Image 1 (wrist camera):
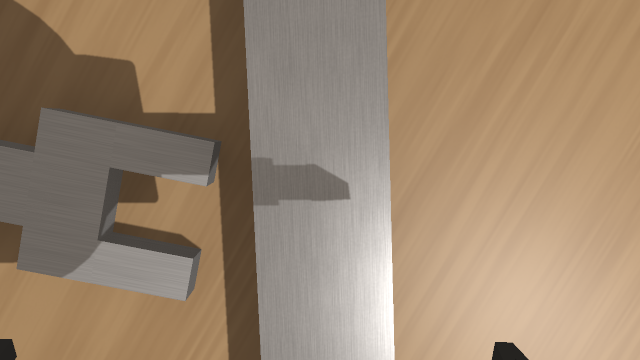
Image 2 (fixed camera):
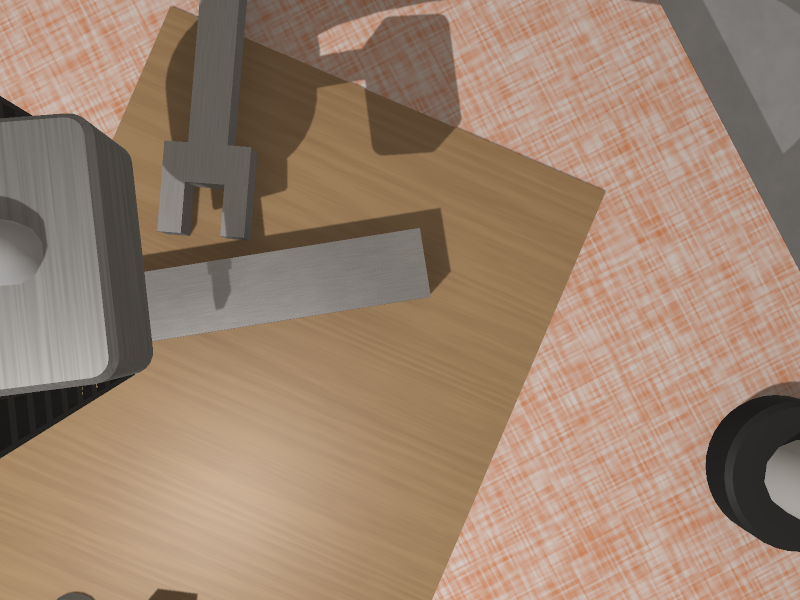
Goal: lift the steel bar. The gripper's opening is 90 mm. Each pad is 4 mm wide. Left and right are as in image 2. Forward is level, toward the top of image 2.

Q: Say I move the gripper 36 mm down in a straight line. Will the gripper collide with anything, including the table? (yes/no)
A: no
